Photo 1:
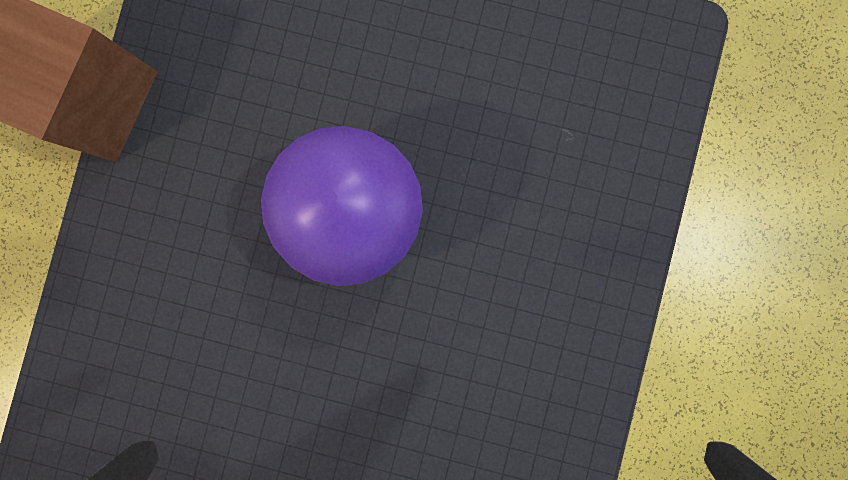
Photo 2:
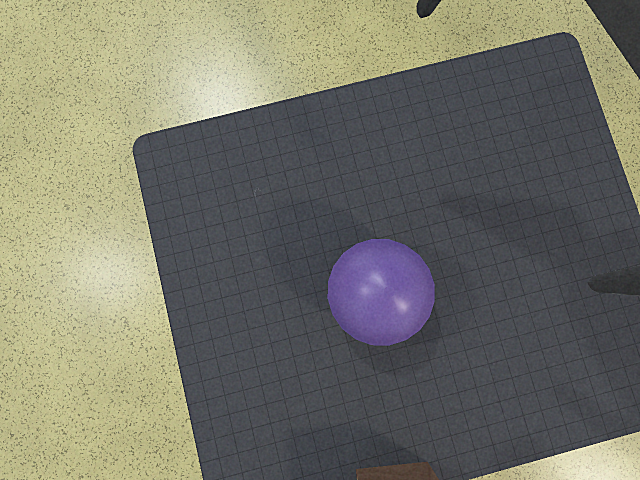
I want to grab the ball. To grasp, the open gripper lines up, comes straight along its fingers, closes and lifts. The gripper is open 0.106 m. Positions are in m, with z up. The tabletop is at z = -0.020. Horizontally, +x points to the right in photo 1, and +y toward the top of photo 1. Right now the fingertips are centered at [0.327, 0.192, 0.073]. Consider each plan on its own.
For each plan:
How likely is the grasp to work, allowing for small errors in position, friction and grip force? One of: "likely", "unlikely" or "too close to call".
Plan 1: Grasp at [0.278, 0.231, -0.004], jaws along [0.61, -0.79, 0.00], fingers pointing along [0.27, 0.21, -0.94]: unlikely
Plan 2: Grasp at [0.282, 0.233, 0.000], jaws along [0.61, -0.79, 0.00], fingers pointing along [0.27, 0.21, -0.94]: unlikely
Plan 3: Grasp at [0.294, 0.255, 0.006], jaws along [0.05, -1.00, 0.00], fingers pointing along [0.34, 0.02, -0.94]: likely
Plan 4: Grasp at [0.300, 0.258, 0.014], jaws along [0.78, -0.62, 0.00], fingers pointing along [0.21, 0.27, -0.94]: too close to call
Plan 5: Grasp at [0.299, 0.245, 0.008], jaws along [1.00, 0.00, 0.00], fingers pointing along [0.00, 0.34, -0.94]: likely
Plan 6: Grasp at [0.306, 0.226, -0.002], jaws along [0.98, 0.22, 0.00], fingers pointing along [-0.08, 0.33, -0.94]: unlikely
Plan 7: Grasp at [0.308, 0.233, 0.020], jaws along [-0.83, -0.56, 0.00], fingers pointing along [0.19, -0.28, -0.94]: unlikely
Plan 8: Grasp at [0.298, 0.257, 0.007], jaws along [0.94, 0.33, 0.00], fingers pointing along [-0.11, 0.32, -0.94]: likely
